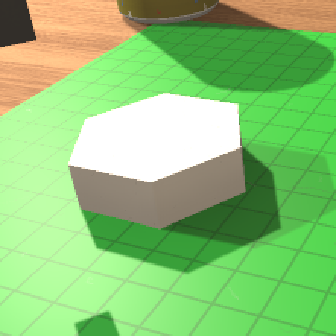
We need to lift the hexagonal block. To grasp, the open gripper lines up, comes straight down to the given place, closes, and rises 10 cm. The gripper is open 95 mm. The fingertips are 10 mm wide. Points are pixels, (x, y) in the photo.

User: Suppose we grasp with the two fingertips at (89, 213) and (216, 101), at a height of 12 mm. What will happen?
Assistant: It's held firmly, and lifts cleanly.
